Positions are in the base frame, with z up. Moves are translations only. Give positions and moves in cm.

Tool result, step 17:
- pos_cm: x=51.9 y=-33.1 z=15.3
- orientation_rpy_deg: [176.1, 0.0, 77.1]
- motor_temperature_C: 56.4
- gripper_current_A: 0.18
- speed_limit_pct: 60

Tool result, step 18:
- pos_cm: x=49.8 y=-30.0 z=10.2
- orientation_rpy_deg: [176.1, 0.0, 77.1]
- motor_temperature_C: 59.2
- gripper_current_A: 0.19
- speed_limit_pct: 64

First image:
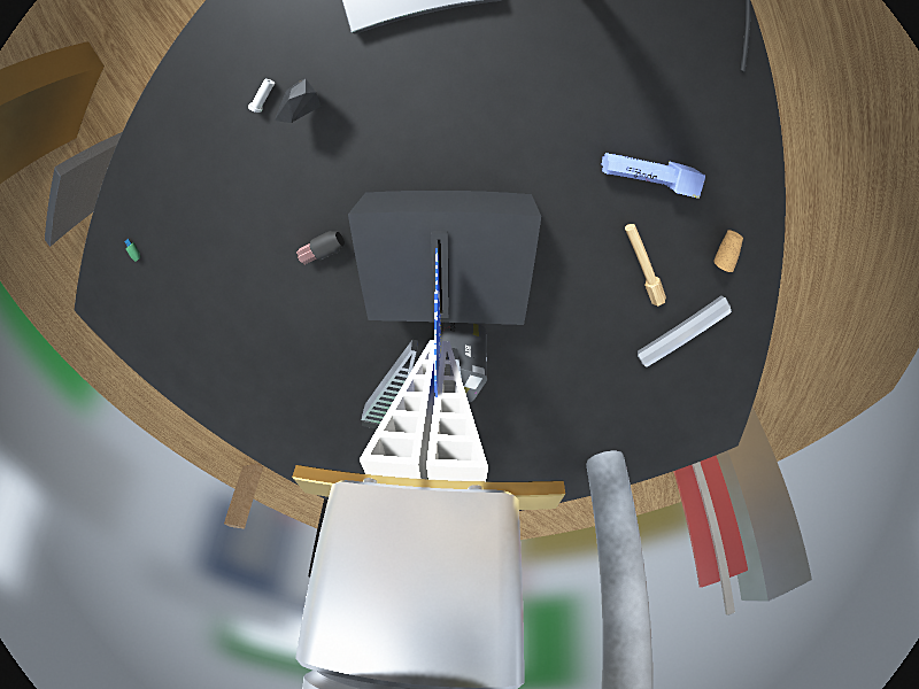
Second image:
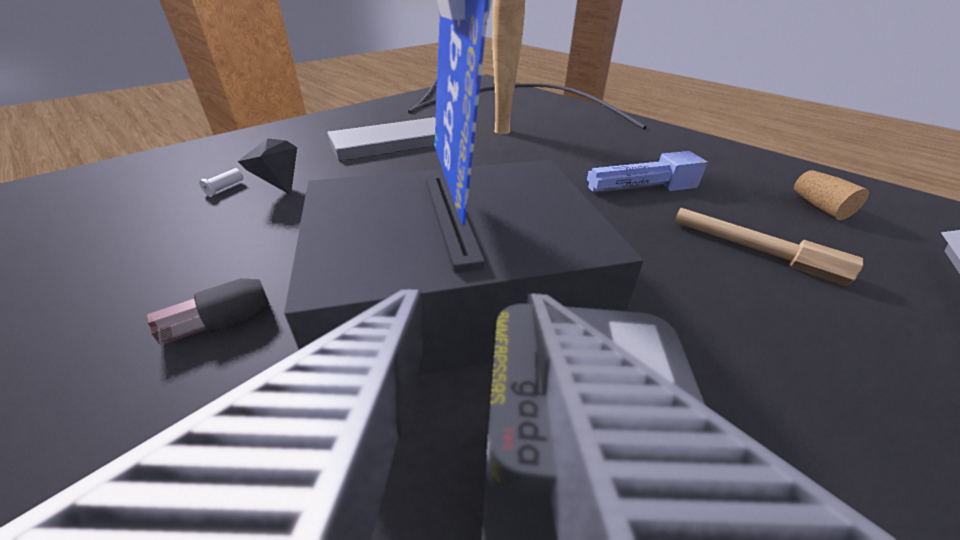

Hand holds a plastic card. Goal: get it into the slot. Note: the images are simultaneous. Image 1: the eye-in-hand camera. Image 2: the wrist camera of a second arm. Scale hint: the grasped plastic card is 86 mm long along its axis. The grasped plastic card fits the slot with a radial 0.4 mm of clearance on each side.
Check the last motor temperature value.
59.2 C

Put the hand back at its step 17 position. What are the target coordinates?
x=51.9 y=-33.1 z=15.3
